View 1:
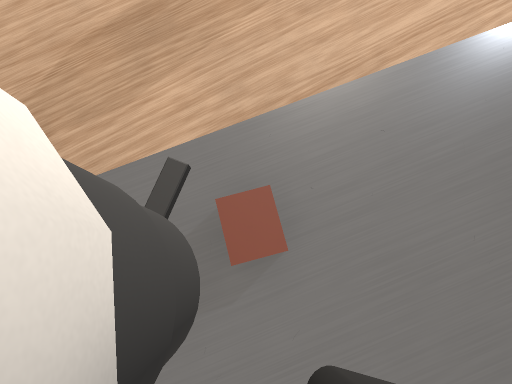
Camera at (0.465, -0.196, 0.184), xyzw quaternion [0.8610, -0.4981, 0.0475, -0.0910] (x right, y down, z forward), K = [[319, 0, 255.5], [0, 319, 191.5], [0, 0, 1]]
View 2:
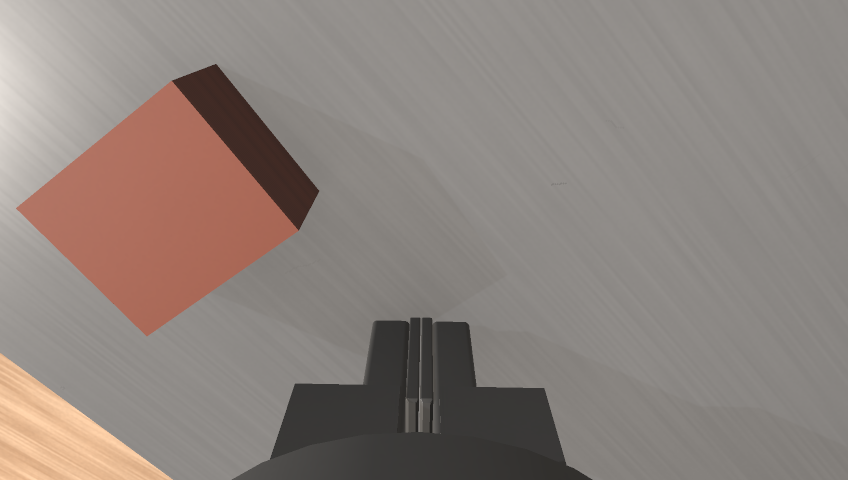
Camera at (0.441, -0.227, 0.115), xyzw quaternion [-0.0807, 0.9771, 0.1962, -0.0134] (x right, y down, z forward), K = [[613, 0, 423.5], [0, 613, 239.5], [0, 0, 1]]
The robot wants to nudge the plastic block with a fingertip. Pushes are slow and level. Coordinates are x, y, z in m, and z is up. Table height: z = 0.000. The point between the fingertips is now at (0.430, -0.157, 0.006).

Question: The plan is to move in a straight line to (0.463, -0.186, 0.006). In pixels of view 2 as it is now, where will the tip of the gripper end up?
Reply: (273, 196)

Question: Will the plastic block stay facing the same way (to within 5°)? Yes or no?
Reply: No
